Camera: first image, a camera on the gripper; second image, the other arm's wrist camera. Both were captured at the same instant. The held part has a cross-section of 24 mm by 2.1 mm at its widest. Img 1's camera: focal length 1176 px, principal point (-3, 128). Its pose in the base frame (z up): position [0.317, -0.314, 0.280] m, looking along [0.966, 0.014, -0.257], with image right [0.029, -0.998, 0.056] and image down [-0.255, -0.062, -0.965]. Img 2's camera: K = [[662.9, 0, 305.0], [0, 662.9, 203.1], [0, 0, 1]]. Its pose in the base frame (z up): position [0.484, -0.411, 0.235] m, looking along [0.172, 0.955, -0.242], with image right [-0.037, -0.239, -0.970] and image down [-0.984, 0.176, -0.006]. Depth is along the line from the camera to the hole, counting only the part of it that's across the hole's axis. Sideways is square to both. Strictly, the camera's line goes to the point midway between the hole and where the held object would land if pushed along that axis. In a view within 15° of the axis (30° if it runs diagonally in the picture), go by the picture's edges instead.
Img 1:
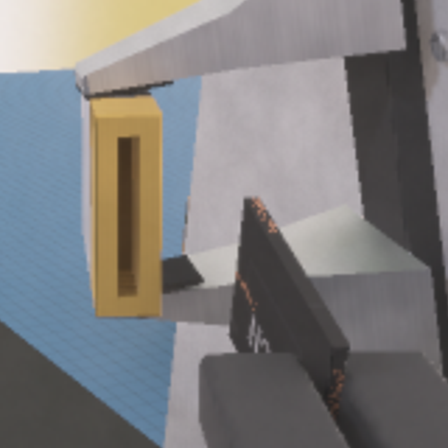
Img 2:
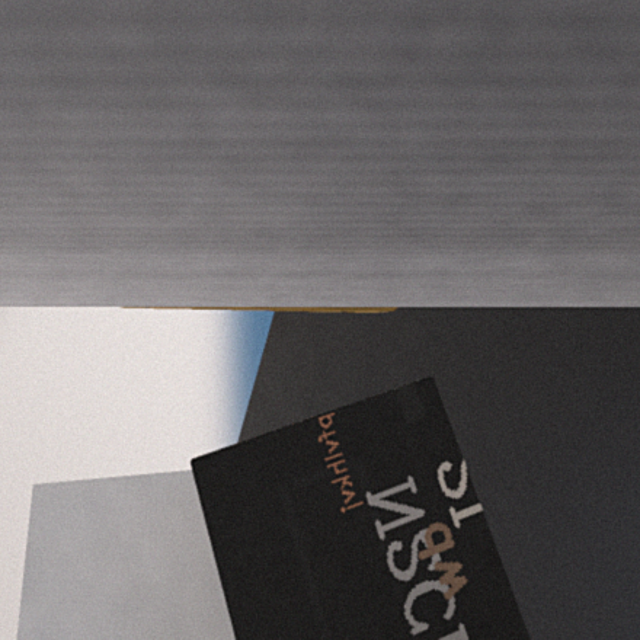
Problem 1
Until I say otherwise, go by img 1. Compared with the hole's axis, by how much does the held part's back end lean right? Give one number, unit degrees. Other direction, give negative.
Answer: 2
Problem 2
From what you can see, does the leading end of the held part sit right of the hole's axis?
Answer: Yes
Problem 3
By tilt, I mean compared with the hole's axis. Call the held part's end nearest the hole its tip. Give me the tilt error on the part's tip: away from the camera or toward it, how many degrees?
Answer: Toward the camera, 20°
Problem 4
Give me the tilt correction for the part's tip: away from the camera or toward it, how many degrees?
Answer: Away from the camera, 20°
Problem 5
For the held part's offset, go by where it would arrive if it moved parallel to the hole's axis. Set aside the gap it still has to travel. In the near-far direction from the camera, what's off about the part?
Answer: It's too far from the camera.
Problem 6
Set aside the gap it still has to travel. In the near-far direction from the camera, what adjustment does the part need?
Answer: Move it nearer the camera.
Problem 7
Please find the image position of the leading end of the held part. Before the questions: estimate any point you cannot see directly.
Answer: (242, 267)
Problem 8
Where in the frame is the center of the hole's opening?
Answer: (128, 218)
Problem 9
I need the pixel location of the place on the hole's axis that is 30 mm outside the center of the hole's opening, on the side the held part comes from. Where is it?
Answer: (148, 284)
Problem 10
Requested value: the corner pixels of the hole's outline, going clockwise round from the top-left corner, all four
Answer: (117, 136), (139, 136), (139, 297), (118, 297)
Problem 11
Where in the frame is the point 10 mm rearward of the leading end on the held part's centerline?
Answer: (266, 310)
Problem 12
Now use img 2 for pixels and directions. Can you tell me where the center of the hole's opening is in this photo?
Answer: (254, 309)
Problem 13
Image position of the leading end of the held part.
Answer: (314, 416)
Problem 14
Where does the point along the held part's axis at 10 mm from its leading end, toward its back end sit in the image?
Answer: (349, 527)
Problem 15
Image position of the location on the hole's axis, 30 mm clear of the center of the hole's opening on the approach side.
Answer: (247, 585)
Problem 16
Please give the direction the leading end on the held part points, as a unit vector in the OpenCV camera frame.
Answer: [-0.31, -0.91, 0.28]
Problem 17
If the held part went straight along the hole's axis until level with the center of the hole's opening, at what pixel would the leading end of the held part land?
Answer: (315, 306)
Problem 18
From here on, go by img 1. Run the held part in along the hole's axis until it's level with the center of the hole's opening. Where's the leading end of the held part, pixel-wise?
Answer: (230, 245)
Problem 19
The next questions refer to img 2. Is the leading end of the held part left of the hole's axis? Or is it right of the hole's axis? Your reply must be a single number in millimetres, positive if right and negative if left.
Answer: 6
